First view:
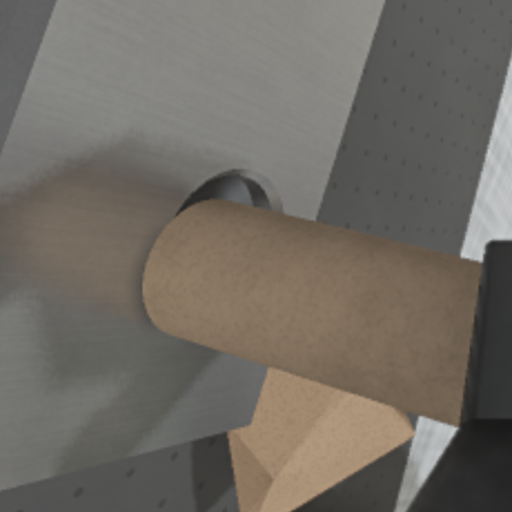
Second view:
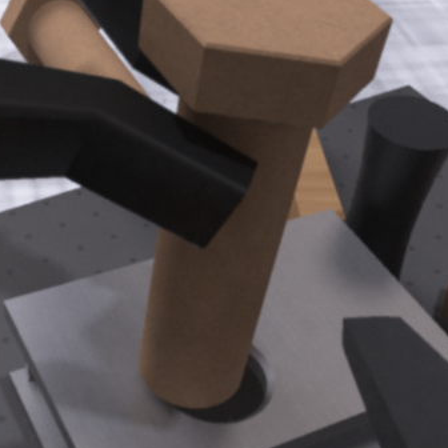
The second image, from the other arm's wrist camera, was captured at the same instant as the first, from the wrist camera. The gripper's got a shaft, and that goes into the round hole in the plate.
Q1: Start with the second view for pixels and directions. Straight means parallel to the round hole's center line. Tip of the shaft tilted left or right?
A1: Left

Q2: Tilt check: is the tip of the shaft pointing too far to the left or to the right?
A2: left

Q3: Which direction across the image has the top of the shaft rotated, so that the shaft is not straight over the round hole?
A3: Right

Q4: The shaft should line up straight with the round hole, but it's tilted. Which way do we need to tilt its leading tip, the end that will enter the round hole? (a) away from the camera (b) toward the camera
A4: a

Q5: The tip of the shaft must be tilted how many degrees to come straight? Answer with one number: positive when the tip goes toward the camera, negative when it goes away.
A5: -2°

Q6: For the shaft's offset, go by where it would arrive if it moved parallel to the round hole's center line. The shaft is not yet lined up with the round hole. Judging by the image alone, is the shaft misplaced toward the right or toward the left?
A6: Toward the left

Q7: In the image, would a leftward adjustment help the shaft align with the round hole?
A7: No

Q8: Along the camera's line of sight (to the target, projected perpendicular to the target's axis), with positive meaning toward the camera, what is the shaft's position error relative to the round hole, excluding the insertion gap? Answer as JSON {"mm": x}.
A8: {"mm": -0.6}
